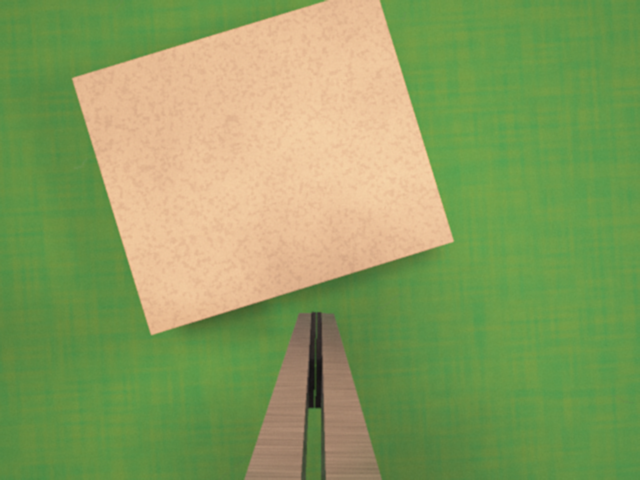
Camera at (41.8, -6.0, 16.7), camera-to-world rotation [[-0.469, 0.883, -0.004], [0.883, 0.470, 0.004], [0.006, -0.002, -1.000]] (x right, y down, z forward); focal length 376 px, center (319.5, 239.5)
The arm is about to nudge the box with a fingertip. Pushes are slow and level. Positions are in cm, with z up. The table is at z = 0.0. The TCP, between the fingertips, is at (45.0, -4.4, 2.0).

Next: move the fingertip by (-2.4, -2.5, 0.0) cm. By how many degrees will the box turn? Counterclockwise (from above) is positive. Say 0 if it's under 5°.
0
